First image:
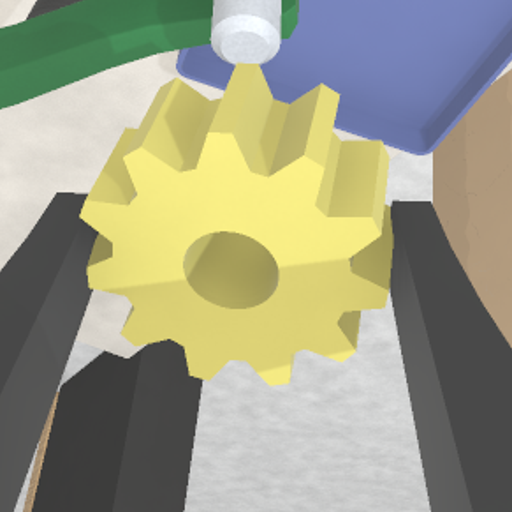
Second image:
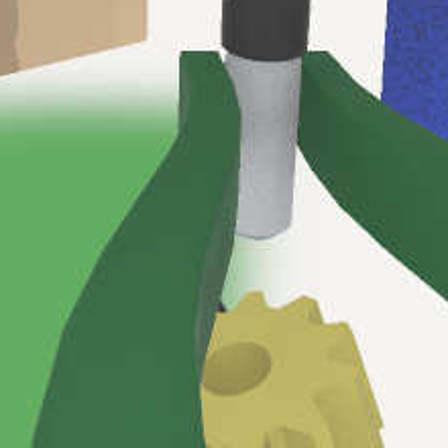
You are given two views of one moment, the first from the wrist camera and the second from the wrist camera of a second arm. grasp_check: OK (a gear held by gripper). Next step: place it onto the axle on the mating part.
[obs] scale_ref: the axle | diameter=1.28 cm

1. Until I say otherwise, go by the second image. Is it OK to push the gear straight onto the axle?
No. Tilt the gear's back end 20.2° left, pivoting on its leading end. Move the gear 2 mm right and 2 mm to the near side. Then guide it straight on.

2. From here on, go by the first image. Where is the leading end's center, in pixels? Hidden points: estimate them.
[254, 193]

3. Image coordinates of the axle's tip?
[245, 49]

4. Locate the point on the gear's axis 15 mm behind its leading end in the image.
[238, 247]

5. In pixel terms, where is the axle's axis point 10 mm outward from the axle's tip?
[242, 89]

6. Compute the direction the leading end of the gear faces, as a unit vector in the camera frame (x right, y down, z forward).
[0.13, -0.58, 0.80]

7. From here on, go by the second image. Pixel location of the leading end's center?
[235, 367]

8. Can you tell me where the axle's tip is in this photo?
[254, 225]

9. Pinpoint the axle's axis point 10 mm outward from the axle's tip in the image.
[251, 275]

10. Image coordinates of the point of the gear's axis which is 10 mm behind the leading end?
[251, 412]

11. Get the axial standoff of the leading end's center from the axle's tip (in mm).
32

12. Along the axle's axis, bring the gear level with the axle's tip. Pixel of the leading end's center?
[242, 217]

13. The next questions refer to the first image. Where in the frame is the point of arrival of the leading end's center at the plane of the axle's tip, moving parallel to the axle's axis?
[260, 54]

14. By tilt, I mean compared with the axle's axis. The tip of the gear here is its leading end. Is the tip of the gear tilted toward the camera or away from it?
away

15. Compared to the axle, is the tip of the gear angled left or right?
Right.

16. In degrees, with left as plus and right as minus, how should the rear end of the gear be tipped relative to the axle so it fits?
-8.6°
